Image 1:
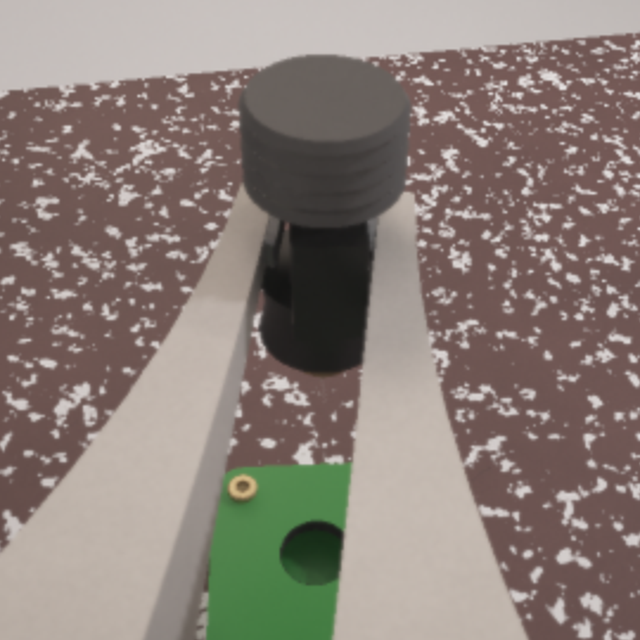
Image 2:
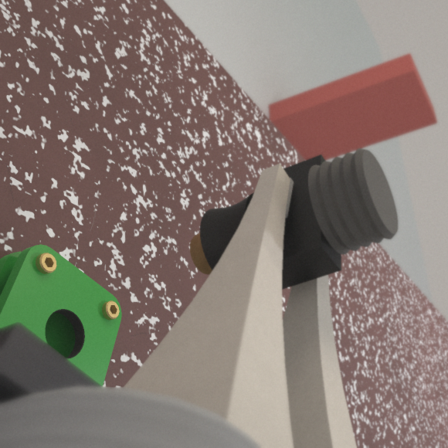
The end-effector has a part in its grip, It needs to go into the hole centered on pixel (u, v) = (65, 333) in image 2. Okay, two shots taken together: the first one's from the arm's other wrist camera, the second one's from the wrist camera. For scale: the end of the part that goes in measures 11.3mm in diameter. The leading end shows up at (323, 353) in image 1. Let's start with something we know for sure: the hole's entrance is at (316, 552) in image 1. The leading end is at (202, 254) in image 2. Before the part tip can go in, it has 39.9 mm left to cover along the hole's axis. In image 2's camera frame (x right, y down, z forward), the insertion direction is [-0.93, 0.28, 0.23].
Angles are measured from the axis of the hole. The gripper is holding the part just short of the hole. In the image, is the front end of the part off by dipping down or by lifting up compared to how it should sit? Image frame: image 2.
down

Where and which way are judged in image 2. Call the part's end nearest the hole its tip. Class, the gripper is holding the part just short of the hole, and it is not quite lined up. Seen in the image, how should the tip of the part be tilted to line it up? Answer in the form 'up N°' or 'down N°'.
up 2.1°

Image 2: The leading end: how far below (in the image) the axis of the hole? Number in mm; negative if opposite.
-9.6

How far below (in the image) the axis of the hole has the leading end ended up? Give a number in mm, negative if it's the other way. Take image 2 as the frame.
-9.6

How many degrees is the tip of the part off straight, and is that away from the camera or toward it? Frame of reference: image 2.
1.8°, away from the camera

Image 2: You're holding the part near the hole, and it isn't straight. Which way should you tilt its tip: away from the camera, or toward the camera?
toward

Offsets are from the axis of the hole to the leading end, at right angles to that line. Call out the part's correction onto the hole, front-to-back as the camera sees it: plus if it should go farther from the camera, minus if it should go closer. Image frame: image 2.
-8.7 mm
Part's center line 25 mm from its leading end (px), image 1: (324, 242)
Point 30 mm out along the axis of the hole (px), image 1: (324, 453)
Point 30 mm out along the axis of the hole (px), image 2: (161, 305)
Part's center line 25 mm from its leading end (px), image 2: (285, 225)
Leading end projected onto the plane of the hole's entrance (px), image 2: (79, 292)
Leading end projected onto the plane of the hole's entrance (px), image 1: (313, 491)
